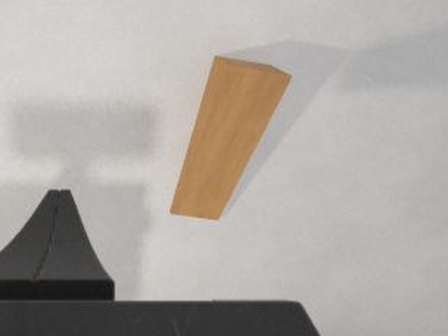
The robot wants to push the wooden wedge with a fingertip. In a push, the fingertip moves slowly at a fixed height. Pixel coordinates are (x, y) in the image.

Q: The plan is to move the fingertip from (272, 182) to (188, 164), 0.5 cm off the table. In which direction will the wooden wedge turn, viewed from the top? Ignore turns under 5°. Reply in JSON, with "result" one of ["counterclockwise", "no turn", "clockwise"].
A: {"result": "clockwise"}
